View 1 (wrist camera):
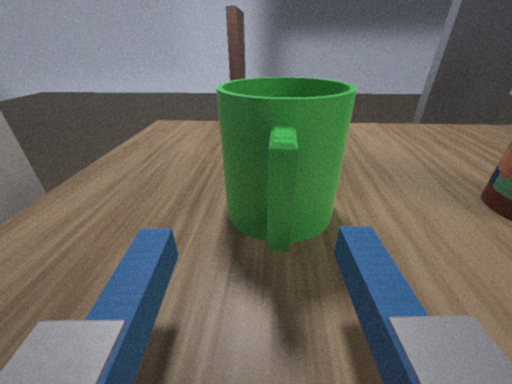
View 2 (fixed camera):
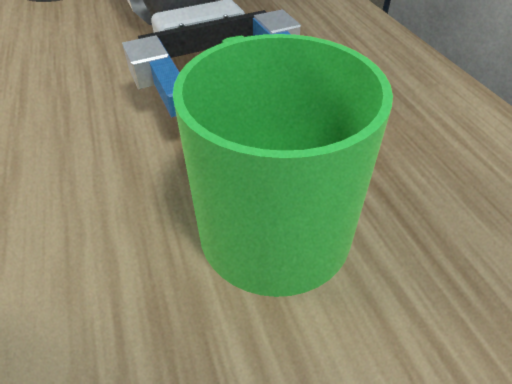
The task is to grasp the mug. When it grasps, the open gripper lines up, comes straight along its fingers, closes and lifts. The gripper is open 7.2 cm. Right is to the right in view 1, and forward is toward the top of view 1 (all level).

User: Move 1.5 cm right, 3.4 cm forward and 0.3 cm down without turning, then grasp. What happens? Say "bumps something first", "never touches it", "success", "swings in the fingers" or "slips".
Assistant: success

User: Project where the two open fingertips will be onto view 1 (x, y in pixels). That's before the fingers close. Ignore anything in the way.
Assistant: (219, 202) and (344, 200)

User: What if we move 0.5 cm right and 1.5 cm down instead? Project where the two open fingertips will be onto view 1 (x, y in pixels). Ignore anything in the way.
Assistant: (191, 262) and (340, 261)

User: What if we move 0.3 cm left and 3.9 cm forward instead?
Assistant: (189, 194) and (311, 193)
